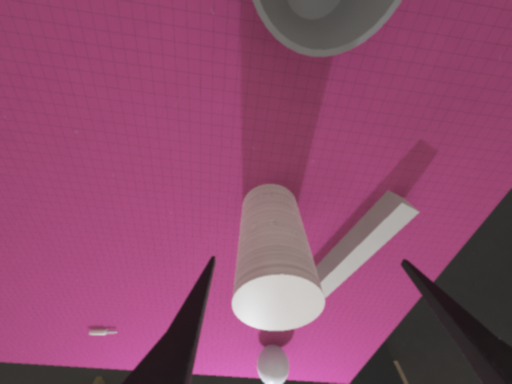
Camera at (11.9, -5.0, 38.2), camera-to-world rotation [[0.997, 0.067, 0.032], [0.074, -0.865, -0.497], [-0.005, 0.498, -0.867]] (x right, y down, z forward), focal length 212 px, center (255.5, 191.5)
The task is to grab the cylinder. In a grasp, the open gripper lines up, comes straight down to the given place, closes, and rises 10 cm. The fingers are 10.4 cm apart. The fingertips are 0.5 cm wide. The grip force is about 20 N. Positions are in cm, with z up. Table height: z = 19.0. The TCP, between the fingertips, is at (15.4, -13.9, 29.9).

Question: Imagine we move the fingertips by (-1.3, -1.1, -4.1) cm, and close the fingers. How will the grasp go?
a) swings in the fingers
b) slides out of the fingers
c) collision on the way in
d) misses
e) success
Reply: b
